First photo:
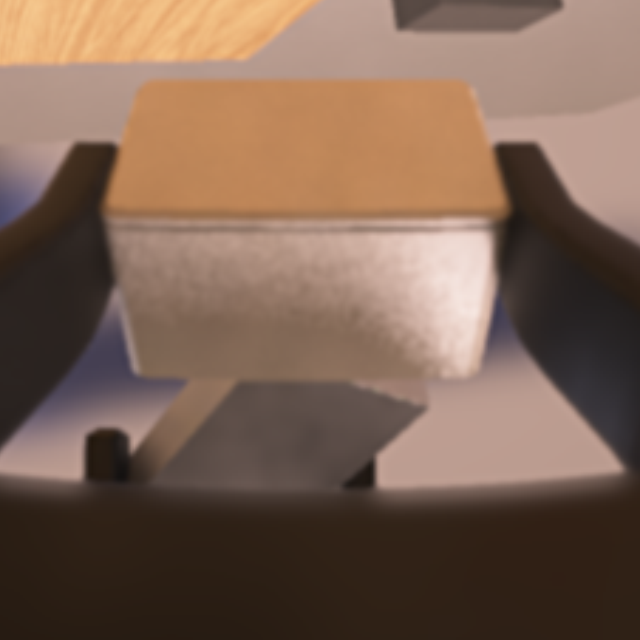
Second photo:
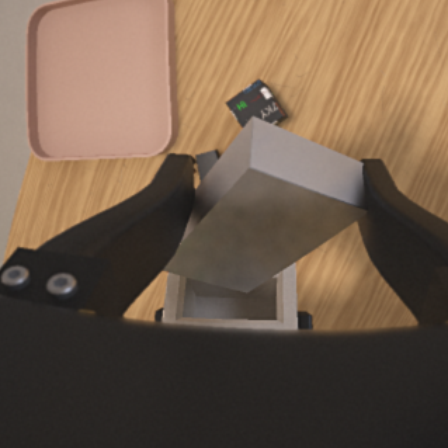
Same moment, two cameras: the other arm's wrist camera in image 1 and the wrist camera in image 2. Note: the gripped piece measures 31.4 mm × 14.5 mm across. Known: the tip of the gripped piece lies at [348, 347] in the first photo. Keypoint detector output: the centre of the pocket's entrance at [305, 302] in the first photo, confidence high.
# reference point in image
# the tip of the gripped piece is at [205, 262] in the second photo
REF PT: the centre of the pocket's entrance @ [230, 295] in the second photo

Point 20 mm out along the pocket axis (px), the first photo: [305, 387]
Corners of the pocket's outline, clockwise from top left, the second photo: [185, 272], [277, 275], [277, 318], [181, 315]
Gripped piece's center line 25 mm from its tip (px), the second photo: [240, 231]
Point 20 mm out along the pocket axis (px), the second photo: [225, 274]
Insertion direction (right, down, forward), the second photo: [-0.02, 0.67, 0.74]
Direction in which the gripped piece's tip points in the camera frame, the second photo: [-0.51, 0.58, 0.64]
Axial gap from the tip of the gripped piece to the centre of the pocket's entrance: 16.5 mm
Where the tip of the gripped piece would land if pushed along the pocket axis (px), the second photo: [211, 280]
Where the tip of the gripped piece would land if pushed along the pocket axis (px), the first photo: [351, 276]
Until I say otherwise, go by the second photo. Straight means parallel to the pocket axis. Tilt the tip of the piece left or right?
Right
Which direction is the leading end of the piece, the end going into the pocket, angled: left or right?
left
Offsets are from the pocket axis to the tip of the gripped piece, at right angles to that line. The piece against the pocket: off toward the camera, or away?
away
